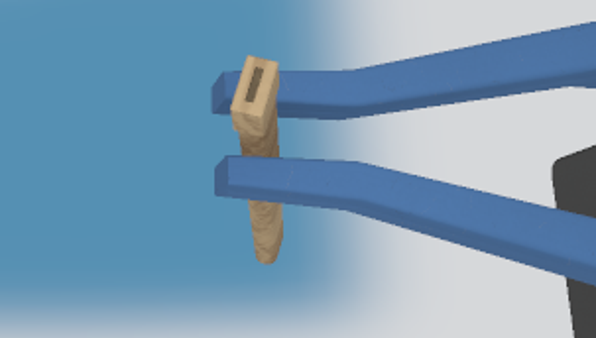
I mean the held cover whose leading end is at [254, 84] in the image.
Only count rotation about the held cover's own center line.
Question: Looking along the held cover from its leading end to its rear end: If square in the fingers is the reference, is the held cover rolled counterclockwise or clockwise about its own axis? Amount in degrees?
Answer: clockwise, 18 degrees
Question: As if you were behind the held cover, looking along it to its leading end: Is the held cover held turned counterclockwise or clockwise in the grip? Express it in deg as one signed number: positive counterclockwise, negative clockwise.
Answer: 18
